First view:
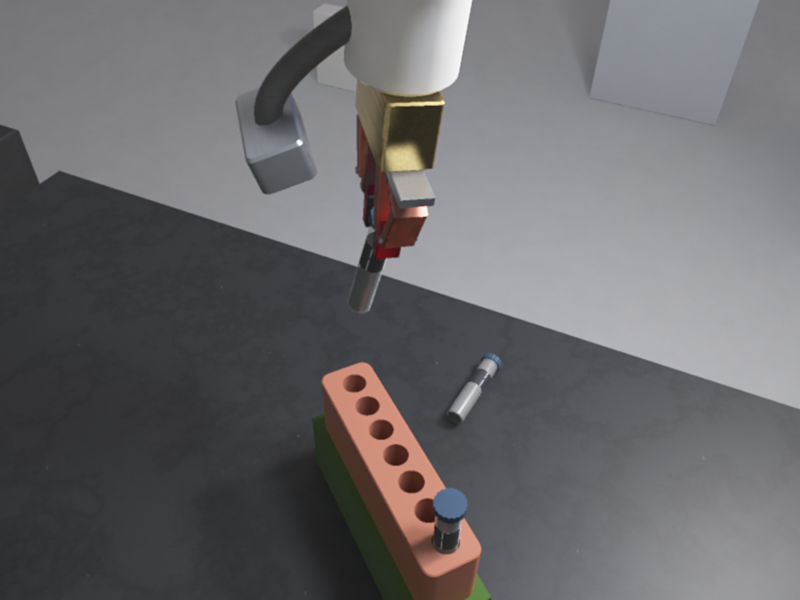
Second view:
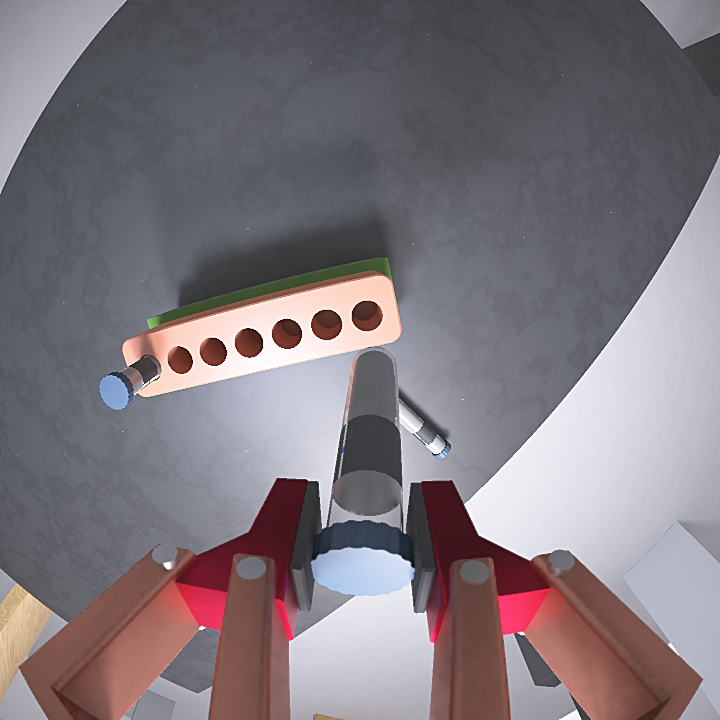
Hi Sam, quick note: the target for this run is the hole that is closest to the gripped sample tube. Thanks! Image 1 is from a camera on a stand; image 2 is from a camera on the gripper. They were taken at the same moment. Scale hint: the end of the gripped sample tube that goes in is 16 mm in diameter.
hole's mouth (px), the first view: x=354, y=383
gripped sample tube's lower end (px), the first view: x=358, y=305
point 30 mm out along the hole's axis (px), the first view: x=353, y=356
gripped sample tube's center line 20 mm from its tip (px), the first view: x=364, y=285
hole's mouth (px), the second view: x=367, y=315
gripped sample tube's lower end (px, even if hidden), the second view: x=374, y=365
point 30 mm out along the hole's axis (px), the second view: x=371, y=325
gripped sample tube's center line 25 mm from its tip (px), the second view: x=372, y=406
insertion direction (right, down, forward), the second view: [-0.05, -0.28, 0.96]
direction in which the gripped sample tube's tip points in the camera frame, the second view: [0.06, -0.48, 0.88]
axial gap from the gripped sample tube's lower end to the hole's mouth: 82.5 mm
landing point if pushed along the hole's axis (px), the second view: x=361, y=323
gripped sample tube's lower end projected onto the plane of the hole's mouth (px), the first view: x=360, y=385
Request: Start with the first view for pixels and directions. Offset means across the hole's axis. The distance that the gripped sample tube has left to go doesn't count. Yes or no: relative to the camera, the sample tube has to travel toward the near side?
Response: No
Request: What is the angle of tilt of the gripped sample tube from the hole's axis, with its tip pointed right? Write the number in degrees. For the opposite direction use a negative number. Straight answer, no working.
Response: -13.6
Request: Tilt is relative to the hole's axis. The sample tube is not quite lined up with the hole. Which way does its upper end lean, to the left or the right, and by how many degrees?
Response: To the right, 13.6°
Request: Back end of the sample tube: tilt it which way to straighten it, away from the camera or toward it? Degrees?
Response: Away from the camera, 3.9°
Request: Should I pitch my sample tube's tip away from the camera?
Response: No.
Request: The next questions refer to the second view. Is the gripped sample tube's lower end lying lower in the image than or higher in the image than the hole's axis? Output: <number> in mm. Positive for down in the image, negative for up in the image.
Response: 4.2
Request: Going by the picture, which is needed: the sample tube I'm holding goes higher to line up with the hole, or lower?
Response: higher
